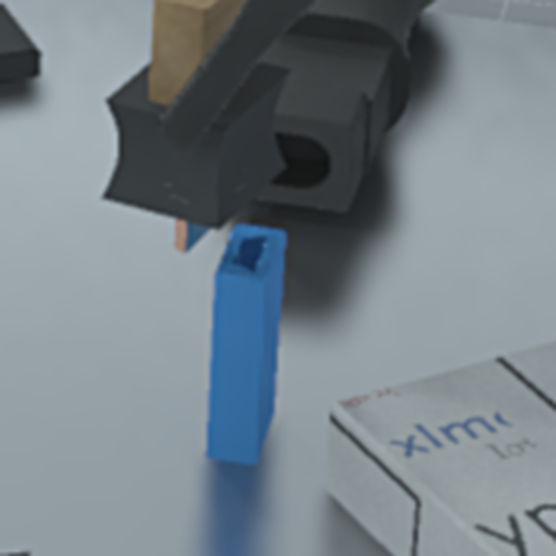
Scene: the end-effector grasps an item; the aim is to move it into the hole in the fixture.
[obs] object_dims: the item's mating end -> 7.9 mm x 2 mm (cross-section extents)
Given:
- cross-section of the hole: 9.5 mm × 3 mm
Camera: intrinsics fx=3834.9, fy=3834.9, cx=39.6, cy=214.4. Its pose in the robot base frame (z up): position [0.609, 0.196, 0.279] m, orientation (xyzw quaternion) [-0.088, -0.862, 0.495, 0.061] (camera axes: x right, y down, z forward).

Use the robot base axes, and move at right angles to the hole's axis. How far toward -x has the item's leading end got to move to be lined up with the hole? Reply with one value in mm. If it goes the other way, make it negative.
7.0
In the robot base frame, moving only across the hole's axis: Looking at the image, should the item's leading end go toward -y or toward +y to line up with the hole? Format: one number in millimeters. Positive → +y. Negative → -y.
3.2
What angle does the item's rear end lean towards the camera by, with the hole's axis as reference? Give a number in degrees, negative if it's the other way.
-2
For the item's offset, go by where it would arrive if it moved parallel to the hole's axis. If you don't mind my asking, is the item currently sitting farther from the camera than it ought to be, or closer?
farther
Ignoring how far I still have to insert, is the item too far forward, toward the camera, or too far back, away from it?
It's too far back.
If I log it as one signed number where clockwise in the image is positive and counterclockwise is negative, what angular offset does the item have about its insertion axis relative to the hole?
14°
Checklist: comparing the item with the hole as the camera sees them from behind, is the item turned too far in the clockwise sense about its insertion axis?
Yes
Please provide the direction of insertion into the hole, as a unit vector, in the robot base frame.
[0.00, 0.00, -1.00]
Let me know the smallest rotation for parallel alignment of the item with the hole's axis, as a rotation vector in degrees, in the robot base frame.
[-2, 1, 0]
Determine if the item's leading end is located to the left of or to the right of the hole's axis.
Left
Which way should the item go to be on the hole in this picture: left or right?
right
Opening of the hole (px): (250, 251)
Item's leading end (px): (191, 240)
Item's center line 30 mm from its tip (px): (201, 30)
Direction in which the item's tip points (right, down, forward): [-0.03, 0.88, 0.48]
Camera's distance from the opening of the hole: 49.4 cm
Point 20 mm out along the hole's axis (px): (257, 114)
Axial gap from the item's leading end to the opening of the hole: 0.5 mm
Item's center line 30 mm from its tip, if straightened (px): (200, 34)
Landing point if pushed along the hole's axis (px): (191, 244)
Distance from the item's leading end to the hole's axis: 7.7 mm
